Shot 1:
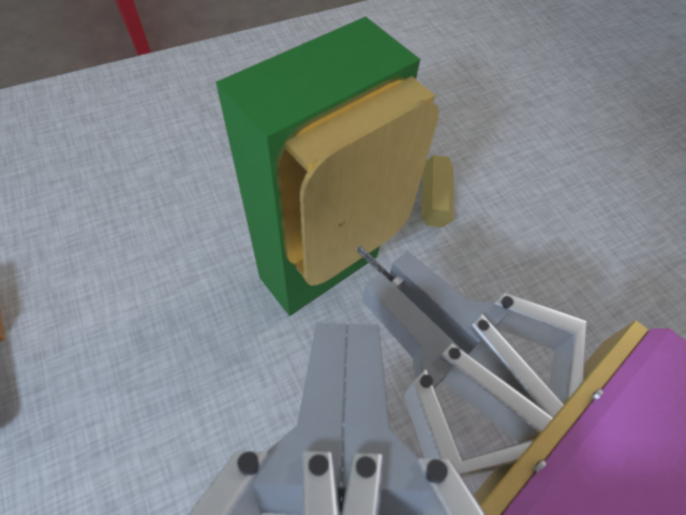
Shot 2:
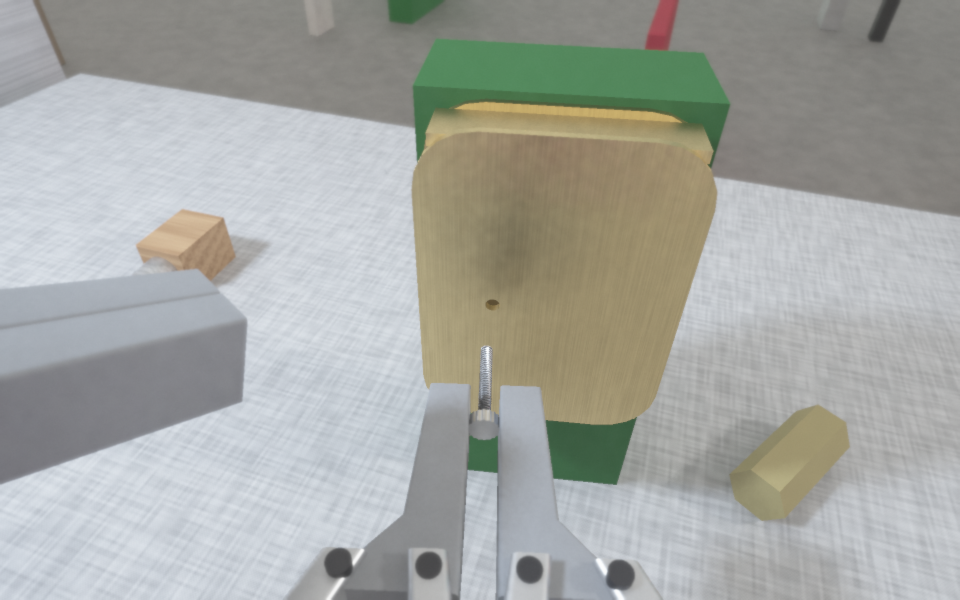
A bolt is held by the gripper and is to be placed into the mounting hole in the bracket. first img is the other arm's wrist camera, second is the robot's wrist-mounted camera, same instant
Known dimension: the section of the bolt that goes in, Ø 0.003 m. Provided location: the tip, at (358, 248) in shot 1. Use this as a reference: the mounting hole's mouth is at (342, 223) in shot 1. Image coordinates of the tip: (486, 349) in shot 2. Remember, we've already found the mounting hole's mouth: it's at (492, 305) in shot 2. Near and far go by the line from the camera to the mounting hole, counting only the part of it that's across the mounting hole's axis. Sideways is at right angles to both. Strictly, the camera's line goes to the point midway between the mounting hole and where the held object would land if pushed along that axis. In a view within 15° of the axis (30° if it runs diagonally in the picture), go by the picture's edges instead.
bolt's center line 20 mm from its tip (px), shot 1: (391, 279)
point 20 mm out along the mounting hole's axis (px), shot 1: (371, 255)
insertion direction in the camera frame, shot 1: [-0.62, -0.69, 0.37]
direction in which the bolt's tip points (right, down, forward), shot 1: [-0.67, -0.65, 0.35]
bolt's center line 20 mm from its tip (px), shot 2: (484, 412)
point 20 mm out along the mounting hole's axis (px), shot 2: (485, 361)
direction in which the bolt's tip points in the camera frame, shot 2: [0.03, -0.65, 0.76]
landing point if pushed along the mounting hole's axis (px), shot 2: (491, 317)
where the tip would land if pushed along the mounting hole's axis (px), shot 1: (341, 229)

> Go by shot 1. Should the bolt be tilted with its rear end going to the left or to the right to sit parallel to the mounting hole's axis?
left

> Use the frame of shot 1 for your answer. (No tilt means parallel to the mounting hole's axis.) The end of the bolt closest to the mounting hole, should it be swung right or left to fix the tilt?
It should be swung right.

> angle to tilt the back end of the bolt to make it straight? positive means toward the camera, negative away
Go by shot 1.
+2°

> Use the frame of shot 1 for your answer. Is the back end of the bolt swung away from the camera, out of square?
Yes

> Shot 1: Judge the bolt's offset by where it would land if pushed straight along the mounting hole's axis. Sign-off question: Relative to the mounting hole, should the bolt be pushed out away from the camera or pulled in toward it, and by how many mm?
In toward the camera, 3.8 mm

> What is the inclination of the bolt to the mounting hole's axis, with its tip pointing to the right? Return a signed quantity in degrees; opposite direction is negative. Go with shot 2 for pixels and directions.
-4
